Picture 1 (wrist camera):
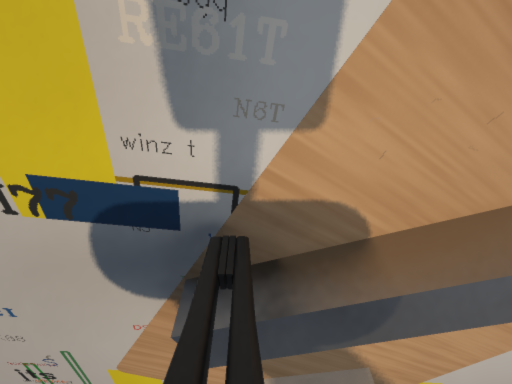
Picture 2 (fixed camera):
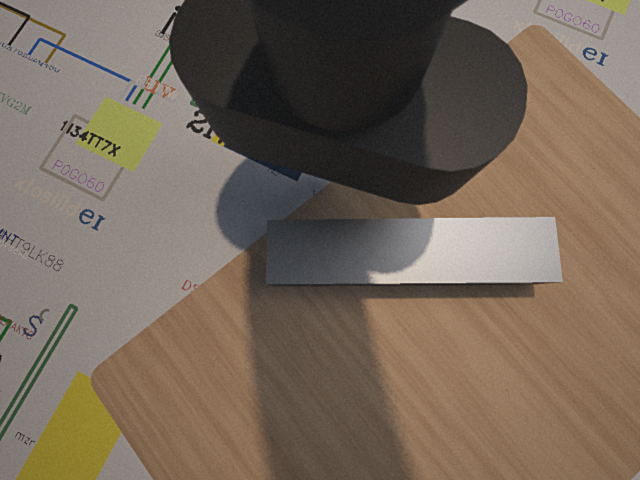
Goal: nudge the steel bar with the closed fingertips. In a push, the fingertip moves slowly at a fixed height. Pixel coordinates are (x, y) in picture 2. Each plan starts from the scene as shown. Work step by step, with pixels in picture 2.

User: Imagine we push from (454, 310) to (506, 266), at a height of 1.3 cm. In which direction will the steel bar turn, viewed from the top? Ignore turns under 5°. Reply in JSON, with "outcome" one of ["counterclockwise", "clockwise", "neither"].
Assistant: Center of mass: (406, 253)
Looking along the push, its line passes 4.4 cm right of the center of mass.
Pushing on the right turns it counterclockwise.
Answer: {"outcome": "counterclockwise"}

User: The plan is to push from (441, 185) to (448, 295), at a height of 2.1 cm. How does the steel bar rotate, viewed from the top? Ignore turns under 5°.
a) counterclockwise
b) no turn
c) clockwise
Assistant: Center of mass: (406, 253)
Looking along the push, its line passes 2.2 cm left of the center of mass.
Pushing on the left turns it clockwise.
Answer: c

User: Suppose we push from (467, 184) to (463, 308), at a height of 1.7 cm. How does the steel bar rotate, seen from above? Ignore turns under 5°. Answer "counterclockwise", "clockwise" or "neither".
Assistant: Center of mass: (406, 253)
Looking along the push, its line passes 3.5 cm left of the center of mass.
Pushing on the left turns it clockwise.
Answer: clockwise

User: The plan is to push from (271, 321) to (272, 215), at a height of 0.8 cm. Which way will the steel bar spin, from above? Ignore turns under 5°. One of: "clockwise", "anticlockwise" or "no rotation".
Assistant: Center of mass: (406, 253)
Looking along the push, its line passes 8.4 cm left of the center of mass.
Pushing on the left turns it clockwise.
Answer: clockwise

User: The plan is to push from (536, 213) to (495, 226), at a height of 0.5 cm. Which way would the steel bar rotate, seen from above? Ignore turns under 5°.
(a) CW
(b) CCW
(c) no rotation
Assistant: Center of mass: (406, 253)
The line of the push goes through the center of mass.
That leaves almost no lever to turn it.
Answer: c

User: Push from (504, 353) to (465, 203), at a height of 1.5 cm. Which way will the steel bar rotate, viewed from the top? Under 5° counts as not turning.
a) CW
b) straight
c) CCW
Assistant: Center of mass: (406, 253)
Looking along the push, its line passes 4.3 cm right of the center of mass.
Pushing on the right turns it counterclockwise.
Answer: c

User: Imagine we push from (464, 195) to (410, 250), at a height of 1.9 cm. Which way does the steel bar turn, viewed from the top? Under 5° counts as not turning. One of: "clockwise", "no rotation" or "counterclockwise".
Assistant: Center of mass: (406, 253)
The line of the push goes through the center of mass.
The fingertip meets that side 46° from head-on, so it slides along it, and the force ends up left of the center of mass.
That turns it clockwise.
Answer: clockwise

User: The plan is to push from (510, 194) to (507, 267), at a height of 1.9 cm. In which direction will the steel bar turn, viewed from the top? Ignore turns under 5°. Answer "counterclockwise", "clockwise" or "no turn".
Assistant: Center of mass: (406, 253)
Looking along the push, its line passes 6.0 cm left of the center of mass.
Pushing on the left turns it clockwise.
Answer: clockwise
